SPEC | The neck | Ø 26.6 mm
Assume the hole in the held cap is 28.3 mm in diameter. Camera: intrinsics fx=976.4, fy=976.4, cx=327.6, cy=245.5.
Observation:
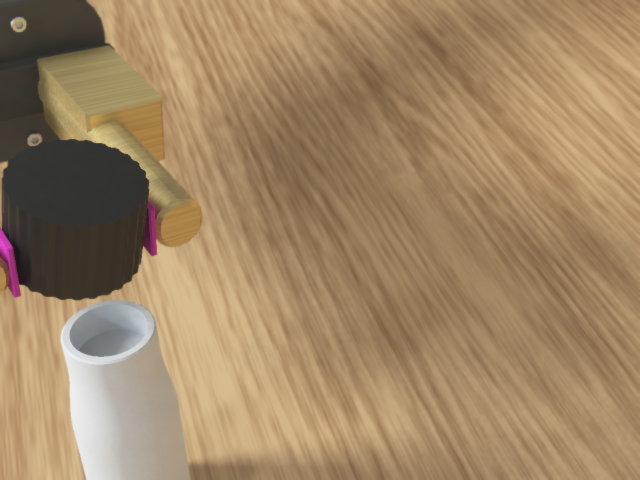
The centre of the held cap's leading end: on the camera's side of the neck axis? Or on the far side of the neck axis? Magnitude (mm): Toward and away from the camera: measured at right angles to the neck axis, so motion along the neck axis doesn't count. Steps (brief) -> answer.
Leading end at (73, 253), neck at (108, 329)
Gap along the axis ≈ 34.9 mm
Pushed straight on, it lands at (95, 353)
Its miss has a component of 20.2 px towards the camera
Scale that way ≈ 2.4 px/mm
Offset = 20.2 / 2.4 = 8.4 mm
Final answer: 8.4 mm to the camera's side
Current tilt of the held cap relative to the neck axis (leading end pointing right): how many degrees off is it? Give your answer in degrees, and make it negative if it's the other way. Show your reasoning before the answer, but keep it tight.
Leading end at (73, 253)
20 mm back along its center line: (76, 191)
If it were straight, that would be at (58, 188)
The difference has a component of 16.8 px right
At about 4.3 px/mm, that's 16.8 / 4.3 = 3.9 mm
Its top leans asin(3.9 / 20) = 11° that way, so its leading end points left
Final answer: -11
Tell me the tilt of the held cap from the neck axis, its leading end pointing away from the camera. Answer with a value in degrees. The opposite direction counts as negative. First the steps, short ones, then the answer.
If it were straight, the held cap would be seen about 53° from end-on
It's seen about 48° from end-on
Its top leans 53 - 48 = 5° towards the camera, so its leading end points away from the camera
Final answer: 5
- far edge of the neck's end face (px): (102, 301)
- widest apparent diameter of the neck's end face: 93 px
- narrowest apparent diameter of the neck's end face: 59 px
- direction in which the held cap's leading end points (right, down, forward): [-0.20, 0.75, 0.63]
